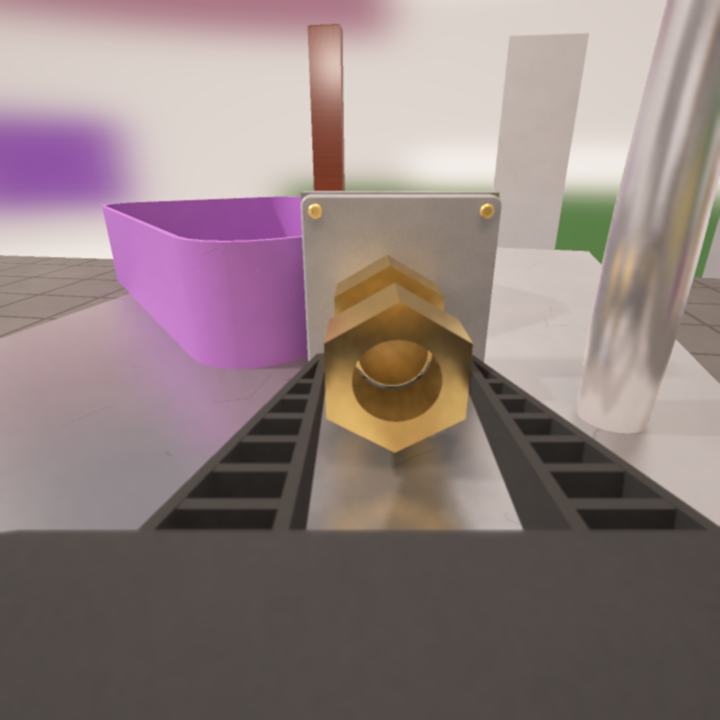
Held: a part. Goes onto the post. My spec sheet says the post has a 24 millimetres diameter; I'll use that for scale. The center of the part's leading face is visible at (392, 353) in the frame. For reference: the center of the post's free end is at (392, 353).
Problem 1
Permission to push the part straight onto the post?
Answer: Yes. It's lined up and straight, so guide it straight on.
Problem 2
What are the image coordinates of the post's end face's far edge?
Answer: (397, 384)
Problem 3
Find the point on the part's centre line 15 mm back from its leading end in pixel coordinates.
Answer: (395, 374)
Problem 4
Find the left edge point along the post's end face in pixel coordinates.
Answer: (358, 359)
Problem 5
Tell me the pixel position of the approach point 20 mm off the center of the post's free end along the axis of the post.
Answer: (397, 381)
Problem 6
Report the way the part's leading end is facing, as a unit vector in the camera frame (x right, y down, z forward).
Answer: [0.00, -0.39, 0.92]
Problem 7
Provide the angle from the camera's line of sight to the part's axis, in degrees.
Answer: 22°
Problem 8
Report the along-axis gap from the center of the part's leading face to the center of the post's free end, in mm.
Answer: 0.2 mm
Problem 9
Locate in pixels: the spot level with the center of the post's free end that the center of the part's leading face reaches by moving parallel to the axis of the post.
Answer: (392, 353)
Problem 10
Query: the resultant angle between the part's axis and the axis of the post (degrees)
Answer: 0°
